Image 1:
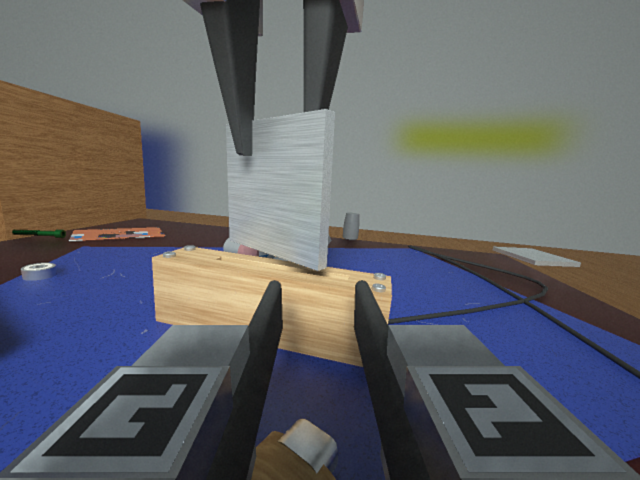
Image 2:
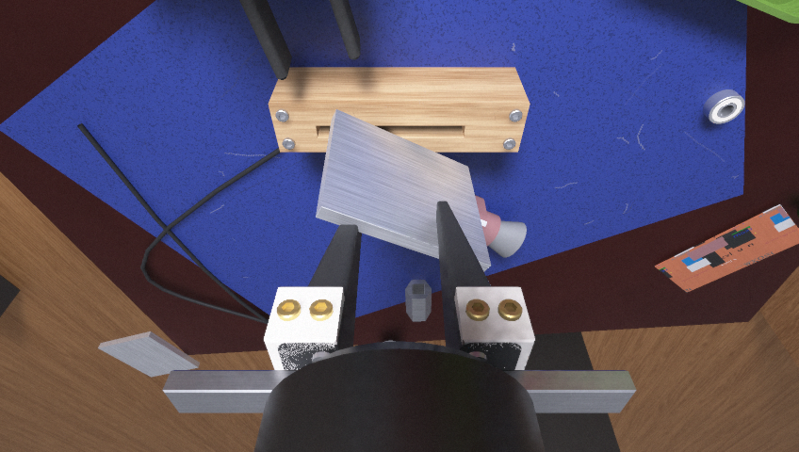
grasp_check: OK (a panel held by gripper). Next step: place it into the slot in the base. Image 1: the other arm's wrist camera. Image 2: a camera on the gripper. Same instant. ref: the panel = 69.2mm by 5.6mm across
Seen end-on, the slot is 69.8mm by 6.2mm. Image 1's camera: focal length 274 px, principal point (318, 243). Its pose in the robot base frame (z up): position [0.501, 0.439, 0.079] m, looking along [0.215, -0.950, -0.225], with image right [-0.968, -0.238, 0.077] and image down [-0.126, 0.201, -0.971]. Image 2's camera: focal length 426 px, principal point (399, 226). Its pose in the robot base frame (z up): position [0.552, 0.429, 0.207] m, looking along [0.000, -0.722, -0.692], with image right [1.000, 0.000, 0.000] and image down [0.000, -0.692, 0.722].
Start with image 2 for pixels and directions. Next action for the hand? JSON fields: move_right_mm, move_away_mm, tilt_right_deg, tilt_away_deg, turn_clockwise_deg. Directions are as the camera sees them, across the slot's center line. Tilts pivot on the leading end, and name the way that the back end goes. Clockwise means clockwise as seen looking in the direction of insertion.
{"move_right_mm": -6.1, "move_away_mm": -2.4, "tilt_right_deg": -1, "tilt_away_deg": 1, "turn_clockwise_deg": -28}

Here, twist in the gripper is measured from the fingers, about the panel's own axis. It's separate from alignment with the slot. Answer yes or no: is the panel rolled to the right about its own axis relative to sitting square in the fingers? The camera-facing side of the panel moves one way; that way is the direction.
Yes
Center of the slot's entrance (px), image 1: (279, 267)
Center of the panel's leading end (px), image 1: (271, 252)
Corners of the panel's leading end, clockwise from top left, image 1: (229, 240), (238, 239), (326, 268), (317, 271)
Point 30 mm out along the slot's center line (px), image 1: (282, 207)
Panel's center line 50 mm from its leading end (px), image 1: (271, 149)
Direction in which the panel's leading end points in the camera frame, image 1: [-0.05, 0.97, 0.24]
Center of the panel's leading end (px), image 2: (403, 143)
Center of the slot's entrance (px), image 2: (390, 131)
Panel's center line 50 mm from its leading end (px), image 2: (407, 218)
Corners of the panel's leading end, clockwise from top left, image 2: (336, 108), (468, 166), (461, 174), (331, 118)
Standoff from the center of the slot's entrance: 6.2 mm
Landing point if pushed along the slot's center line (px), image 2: (403, 136)
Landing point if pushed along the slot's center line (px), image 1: (270, 264)

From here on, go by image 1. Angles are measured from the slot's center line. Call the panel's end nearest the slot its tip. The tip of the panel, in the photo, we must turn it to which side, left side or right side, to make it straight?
left
